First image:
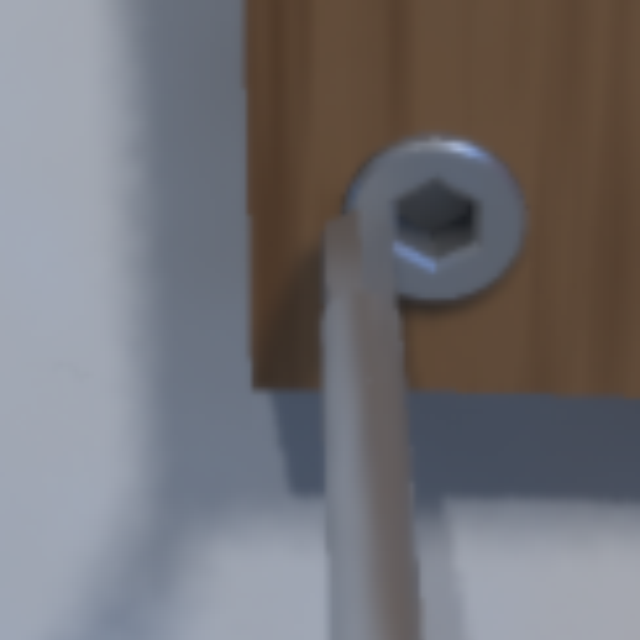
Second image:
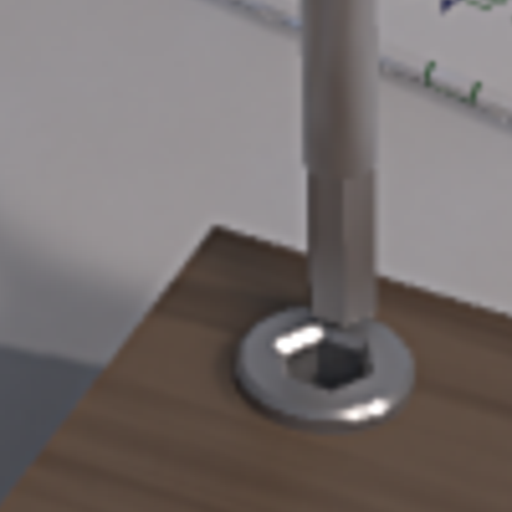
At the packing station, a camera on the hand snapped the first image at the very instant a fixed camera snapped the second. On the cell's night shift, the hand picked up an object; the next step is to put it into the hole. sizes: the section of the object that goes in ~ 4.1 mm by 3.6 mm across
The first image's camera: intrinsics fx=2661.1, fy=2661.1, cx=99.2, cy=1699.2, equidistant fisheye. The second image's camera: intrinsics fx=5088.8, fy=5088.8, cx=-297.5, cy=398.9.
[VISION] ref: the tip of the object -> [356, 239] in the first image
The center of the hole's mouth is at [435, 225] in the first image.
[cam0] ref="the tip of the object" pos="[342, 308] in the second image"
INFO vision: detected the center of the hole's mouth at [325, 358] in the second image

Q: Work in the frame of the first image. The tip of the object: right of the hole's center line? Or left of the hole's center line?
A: Left

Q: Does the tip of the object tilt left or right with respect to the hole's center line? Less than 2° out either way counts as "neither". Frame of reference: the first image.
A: neither

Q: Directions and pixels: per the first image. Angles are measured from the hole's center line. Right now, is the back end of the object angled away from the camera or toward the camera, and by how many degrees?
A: Away from the camera, 5 degrees

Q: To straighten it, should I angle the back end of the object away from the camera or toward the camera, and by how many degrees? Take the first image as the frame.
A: Toward the camera, 5 degrees

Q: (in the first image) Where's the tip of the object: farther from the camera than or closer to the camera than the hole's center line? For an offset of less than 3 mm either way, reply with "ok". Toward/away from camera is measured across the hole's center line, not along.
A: ok

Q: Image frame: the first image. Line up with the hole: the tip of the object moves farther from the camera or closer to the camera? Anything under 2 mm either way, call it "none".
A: none
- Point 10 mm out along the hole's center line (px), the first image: [446, 295]
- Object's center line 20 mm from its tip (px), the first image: [366, 423]
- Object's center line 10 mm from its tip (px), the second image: [340, 159]
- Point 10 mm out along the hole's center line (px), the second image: [338, 213]
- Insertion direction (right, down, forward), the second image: [0.00, 0.78, 0.63]
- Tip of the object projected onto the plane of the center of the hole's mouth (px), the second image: [342, 311]
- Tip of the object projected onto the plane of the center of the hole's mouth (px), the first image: [356, 237]

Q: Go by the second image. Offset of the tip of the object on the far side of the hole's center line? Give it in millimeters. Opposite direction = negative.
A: 4.3

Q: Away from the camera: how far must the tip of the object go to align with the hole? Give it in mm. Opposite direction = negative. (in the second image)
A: -4.3
